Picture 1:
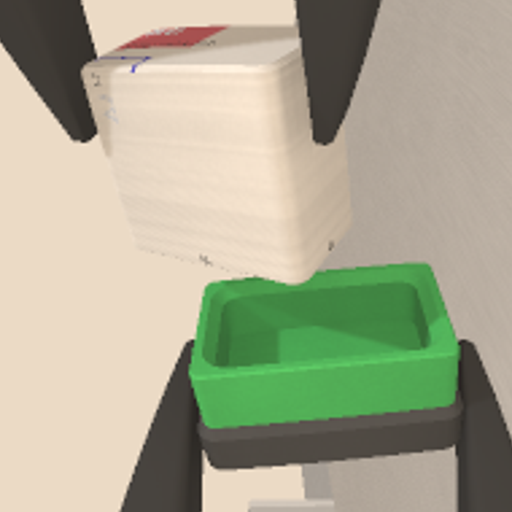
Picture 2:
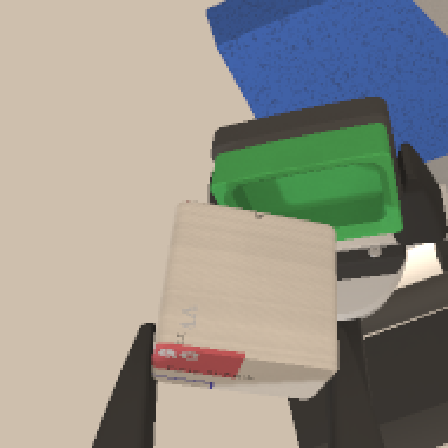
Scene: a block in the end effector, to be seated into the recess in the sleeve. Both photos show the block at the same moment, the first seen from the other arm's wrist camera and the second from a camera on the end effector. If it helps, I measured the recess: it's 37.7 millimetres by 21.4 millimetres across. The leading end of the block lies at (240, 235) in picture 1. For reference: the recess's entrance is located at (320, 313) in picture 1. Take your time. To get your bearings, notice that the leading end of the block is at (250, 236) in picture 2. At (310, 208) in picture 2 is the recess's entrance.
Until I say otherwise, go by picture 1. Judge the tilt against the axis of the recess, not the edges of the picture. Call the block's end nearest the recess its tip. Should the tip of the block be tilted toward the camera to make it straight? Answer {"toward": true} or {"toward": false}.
{"toward": true}

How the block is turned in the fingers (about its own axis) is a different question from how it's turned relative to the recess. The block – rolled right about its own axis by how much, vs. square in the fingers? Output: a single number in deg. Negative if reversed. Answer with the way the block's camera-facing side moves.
-12

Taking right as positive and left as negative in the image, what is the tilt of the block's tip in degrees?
2°

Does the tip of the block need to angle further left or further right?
Further left

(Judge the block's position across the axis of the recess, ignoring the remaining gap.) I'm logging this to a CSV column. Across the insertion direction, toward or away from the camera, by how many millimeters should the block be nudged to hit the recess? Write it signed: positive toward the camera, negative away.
9

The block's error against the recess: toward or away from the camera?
Away

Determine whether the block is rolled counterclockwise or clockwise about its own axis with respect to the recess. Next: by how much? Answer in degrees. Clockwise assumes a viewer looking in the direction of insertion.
clockwise, 30 degrees

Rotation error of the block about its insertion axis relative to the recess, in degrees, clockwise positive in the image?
+30

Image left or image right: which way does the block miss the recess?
Image left
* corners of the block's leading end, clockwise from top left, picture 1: (135, 249), (194, 196), (352, 223), (301, 287)
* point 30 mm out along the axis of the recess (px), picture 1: (304, 156)
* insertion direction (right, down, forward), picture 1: [0.05, 0.76, 0.64]
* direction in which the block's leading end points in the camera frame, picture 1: [0.07, 0.71, 0.70]
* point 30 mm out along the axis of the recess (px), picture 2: (311, 304)
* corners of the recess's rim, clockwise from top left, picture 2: (227, 193), (377, 166), (388, 225), (254, 246)
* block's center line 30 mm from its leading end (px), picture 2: (242, 351)
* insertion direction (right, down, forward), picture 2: [0.05, -0.88, 0.48]
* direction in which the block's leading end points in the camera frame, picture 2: [0.05, -0.91, 0.41]
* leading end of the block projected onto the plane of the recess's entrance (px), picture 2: (253, 197)
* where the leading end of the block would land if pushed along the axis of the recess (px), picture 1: (251, 295)

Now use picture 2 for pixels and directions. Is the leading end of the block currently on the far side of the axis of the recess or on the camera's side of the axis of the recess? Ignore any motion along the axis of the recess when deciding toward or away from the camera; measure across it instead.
camera's side
